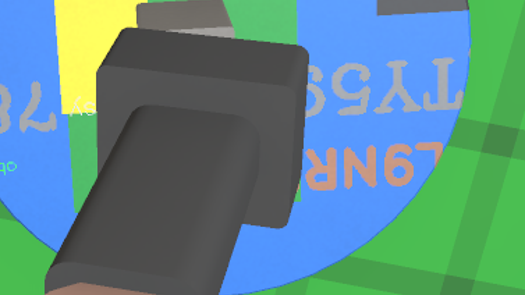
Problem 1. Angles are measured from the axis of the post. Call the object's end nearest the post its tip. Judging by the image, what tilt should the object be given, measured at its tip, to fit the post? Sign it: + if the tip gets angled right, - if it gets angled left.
-15.0°
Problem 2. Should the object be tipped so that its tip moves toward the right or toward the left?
Its tip should move toward the left.
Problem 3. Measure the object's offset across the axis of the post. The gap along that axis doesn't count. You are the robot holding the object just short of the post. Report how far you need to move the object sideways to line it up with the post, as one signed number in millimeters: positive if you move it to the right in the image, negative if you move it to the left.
-2 mm
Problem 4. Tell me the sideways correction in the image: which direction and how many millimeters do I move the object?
Left, 2 mm
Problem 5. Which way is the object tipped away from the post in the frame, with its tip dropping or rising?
rising
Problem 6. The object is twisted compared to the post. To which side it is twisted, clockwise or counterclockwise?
Clockwise
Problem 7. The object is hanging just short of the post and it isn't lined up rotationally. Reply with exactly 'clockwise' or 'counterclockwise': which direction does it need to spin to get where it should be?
counterclockwise
